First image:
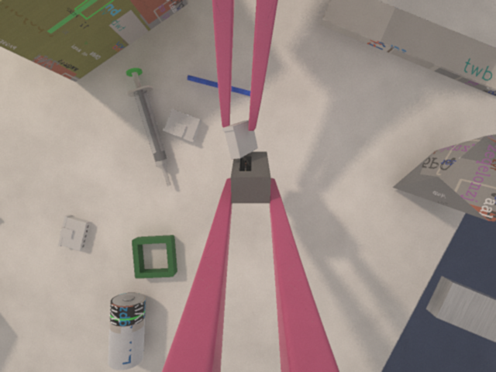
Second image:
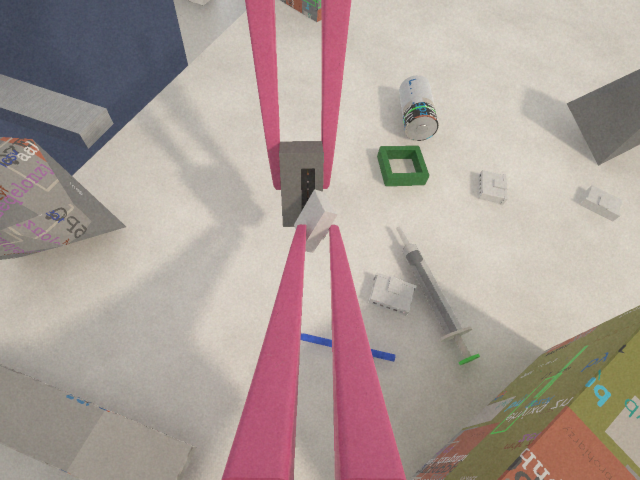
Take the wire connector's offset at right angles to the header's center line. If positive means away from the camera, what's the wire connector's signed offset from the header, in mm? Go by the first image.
+9.1 mm

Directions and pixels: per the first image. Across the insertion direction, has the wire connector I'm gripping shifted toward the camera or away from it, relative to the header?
It has shifted away from the camera.

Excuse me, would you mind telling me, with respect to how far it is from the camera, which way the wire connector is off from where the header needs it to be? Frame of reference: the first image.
Too far from the camera

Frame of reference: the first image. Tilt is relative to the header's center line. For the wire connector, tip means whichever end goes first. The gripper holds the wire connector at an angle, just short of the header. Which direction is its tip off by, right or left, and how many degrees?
Right, 12.0 degrees

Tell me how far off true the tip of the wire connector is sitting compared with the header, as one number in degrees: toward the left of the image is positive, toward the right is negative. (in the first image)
-12.0°

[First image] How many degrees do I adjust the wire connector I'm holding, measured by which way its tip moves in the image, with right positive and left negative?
-12.0°

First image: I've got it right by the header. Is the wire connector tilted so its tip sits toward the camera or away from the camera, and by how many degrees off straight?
Tip toward the camera, 9.1°

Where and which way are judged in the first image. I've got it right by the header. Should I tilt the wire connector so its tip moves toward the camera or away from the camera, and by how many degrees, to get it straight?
Tip away from the camera, 9.1°

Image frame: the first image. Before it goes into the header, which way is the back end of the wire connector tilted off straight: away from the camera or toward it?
The back end is tilted 9.1° away from the camera.
